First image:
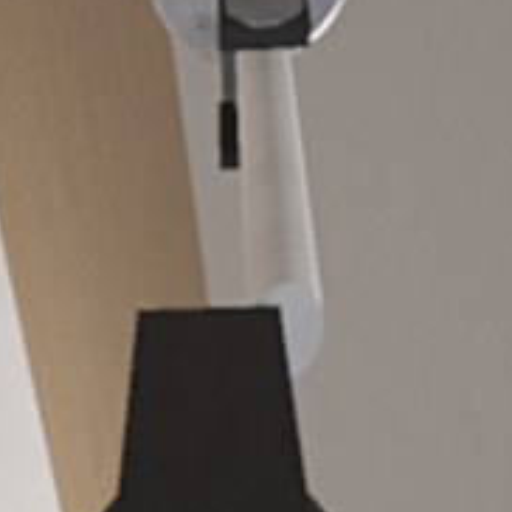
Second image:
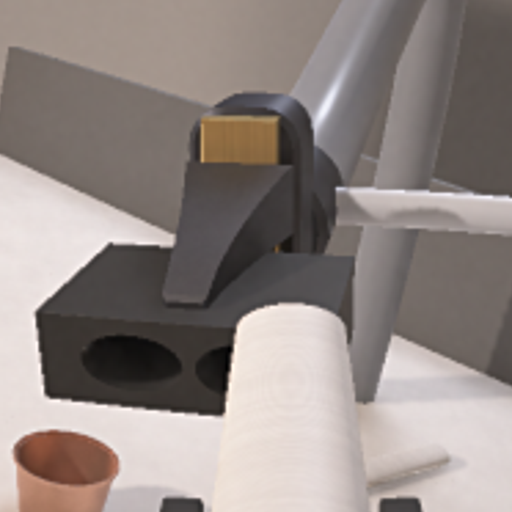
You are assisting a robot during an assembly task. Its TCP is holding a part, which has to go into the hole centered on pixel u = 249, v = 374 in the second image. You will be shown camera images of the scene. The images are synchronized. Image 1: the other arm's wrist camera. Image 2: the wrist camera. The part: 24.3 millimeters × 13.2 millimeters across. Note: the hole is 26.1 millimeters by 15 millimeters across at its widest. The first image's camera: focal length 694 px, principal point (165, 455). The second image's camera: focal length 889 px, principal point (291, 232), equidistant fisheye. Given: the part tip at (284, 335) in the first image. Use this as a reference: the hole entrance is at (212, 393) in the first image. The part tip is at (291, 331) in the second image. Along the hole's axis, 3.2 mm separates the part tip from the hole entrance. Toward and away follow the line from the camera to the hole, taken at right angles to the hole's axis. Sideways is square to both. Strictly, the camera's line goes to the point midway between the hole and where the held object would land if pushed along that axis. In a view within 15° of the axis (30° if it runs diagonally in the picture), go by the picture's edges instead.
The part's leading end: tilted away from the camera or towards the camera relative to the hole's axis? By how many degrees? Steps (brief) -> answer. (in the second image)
Leading end at (291, 331)
50 mm back along its center line: (291, 448)
If it were straight, that would be at (242, 449)
The difference has a component of 18.3 px towards the camera
At about 4.82 px/mm, that's 18.3 / 4.82 = 3.8 mm
Its back end leans asin(3.8 / 50) = 4° that way, so its leading end points away from the camera
=> Away, 4°

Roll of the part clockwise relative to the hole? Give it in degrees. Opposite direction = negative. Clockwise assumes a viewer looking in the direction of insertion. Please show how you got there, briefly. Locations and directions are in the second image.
Across its leading end, its midline runs from (237, 331) to (344, 331)
Matched to the hole, that would run from (237, 331) to (344, 331)
So it's rolled about 0°
=> 0

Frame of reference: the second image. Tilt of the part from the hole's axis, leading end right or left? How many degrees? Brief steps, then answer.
Leading end at (291, 331)
50 mm back along its center line: (291, 448)
If it were straight, that would be at (242, 449)
The difference has a component of 43.3 px right
At about 5.83 px/mm, that's 43.3 / 5.83 = 7.4 mm
Its back end leans asin(7.4 / 50) = 9° that way, so its leading end points left
=> Left, 9°

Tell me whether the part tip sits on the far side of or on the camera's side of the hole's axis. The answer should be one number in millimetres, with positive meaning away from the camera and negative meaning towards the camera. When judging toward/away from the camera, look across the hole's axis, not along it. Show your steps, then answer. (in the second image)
The second image: leading end at (291, 331), hole at (249, 374)
The first image: leading end at (284, 335), hole at (212, 393)
Let g be the gap along the axis, d the offset away from the second image's camera, and s the offset to the right in the second image
s ≈ 4.9 mm
In the second image it looks -12.5 mm out along the axis: 0.5 g + 0.87 d - 0.02 s = -12.5
In the first image it looks 10.0 mm out along the axis: 0.65 g - 0.28 d + 0.71 s = 10.0
Solving: g = 3.1 mm, d = -16.0 mm
=> -16.0
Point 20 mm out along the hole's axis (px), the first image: (210, 331)
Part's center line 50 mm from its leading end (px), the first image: (271, 171)
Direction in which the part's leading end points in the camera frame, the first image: [-0.04, 0.82, -0.57]
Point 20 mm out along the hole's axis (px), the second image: (229, 416)
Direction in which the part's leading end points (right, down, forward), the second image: [0.00, -0.30, 0.96]
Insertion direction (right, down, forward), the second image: [0.17, -0.31, 0.94]
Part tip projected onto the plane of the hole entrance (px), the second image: (293, 325)
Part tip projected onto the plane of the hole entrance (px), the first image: (286, 346)
